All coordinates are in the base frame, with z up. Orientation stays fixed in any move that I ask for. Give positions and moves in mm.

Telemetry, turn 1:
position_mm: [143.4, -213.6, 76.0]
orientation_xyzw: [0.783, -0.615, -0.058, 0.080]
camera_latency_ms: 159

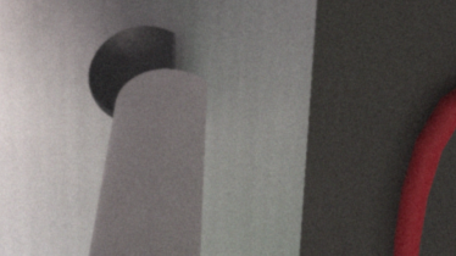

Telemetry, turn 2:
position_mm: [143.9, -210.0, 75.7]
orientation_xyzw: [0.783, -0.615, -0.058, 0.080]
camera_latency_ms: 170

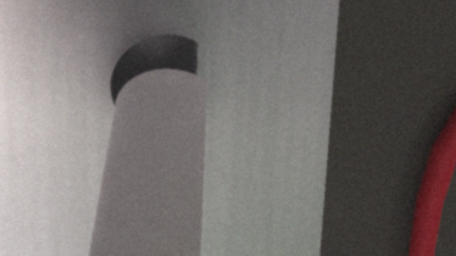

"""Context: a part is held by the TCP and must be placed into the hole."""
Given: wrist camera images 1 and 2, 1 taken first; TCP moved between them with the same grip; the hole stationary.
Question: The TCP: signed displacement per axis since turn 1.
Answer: [0.5, 3.6, -0.3]
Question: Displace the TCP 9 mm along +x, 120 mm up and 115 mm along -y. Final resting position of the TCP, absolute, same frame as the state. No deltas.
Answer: [152.9, -325.0, 195.7]
